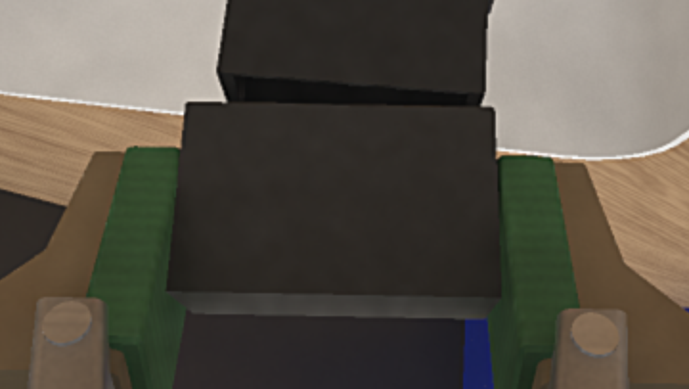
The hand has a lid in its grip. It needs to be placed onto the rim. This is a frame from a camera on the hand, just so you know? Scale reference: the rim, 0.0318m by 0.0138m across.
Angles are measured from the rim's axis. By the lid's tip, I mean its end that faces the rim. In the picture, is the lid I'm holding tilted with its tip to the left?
Yes

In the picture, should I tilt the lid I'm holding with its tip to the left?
No

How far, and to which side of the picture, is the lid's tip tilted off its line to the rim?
3° to the left

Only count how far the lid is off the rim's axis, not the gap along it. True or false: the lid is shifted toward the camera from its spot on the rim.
False

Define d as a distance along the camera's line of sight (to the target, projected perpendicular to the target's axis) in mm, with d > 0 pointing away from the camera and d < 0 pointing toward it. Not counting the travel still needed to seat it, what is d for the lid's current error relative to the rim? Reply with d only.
2.8

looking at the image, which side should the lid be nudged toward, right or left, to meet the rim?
right
